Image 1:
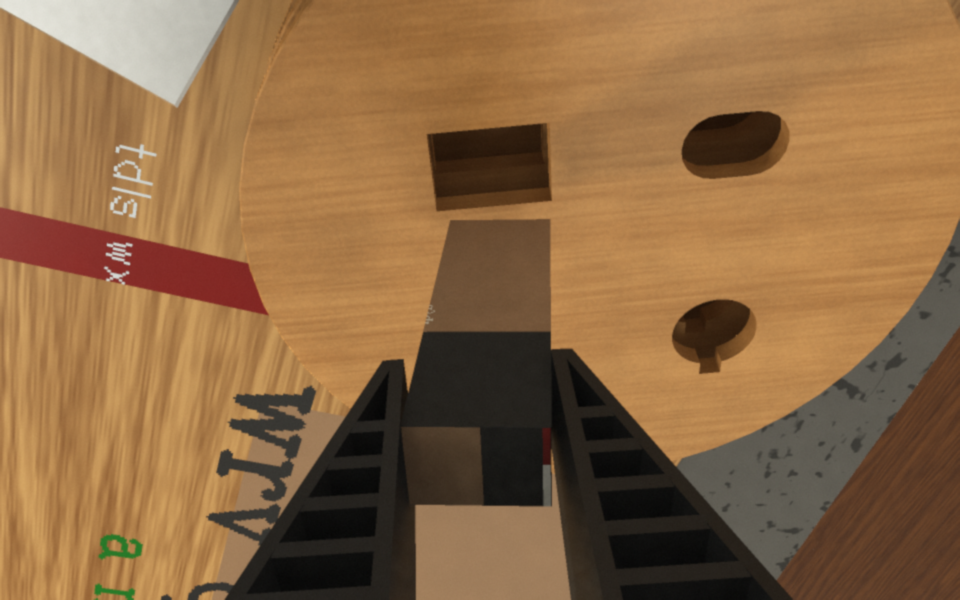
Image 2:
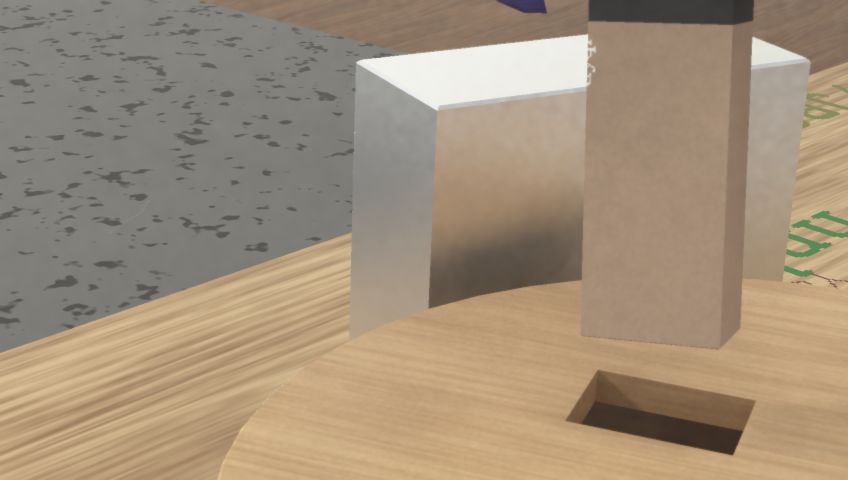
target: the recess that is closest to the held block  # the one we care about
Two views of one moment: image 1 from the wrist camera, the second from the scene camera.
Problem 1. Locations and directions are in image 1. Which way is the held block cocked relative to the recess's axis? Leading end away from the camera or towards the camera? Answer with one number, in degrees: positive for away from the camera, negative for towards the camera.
+10.9
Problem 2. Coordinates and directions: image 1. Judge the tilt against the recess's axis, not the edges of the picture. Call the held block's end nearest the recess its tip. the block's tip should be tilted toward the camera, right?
yes
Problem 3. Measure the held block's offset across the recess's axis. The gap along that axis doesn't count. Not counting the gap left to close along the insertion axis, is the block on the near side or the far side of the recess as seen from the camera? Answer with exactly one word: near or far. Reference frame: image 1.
far
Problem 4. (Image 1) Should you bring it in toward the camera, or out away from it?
In toward the camera
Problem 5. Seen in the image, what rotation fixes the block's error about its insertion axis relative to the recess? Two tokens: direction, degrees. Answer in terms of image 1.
anticlockwise 2.0
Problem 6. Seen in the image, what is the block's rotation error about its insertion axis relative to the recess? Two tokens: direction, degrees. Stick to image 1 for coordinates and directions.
clockwise 2.0
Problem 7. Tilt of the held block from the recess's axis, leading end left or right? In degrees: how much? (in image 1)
5.4° right
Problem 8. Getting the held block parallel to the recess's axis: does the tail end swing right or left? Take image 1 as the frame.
right
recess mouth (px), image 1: [491, 168]
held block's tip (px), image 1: [501, 250]
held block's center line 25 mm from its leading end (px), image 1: [494, 313]
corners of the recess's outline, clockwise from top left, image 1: [426, 134], [549, 122], [552, 200], [436, 211]
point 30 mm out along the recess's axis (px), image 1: [501, 256]
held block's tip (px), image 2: [661, 332]
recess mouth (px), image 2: [662, 410]
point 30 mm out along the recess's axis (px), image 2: [682, 215]
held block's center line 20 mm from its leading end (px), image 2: [666, 186]
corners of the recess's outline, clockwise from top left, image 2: [597, 369], [756, 400], [733, 455], [564, 421]
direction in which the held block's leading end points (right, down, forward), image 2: [-0.01, 0.98, 0.17]
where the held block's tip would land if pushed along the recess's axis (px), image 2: [650, 437]
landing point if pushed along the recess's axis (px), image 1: [495, 205]
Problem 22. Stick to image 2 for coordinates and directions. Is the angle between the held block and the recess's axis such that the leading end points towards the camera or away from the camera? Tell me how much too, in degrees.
11.5° towards
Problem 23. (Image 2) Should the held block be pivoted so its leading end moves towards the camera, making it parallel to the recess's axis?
no
